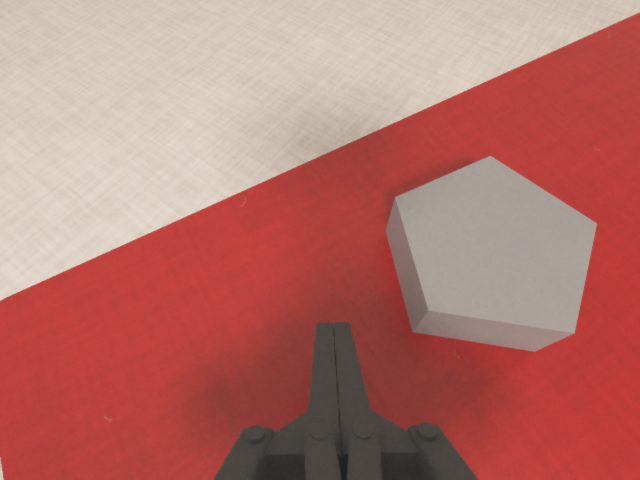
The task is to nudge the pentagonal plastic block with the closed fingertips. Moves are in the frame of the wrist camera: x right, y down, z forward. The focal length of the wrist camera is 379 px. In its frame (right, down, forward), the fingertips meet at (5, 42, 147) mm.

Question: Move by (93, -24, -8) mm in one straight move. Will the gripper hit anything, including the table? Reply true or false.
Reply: true
